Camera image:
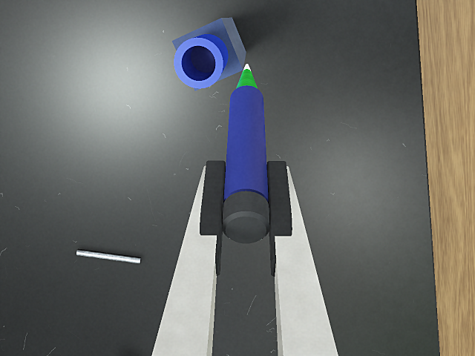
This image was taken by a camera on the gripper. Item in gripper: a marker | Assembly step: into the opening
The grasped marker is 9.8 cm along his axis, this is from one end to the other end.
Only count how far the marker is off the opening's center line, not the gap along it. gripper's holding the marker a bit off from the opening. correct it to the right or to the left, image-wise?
to the left
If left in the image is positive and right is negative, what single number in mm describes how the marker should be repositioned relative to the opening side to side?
+21.8 mm
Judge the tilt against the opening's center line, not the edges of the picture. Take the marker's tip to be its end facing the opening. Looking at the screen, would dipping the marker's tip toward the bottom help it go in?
Yes
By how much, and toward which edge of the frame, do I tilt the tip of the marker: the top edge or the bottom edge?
21° toward the bottom edge
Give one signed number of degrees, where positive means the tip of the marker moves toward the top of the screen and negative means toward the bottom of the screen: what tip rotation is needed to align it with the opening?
-21
